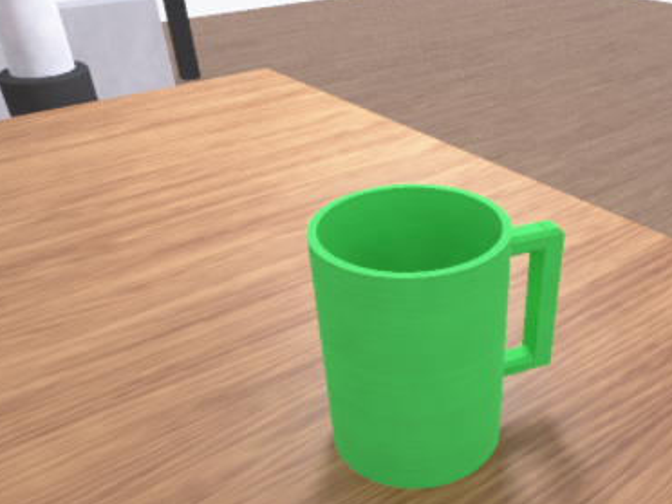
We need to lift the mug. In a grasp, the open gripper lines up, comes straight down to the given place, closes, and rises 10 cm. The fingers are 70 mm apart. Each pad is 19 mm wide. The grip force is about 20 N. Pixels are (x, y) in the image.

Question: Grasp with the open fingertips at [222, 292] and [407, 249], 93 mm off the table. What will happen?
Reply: It's held firmly, and lifts cleanly.
